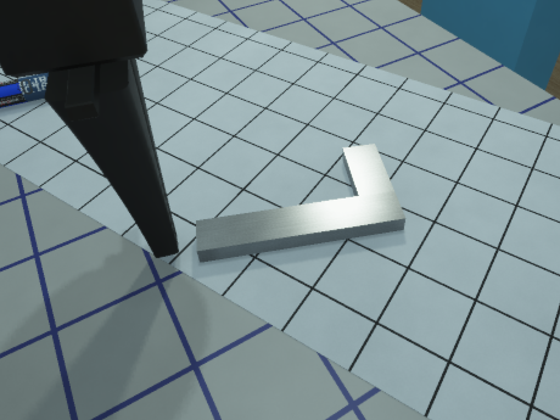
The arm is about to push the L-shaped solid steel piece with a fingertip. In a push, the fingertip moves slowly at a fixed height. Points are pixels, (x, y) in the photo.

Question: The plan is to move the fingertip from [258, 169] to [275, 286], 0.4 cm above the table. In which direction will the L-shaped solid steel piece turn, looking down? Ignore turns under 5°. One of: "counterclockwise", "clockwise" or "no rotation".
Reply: counterclockwise
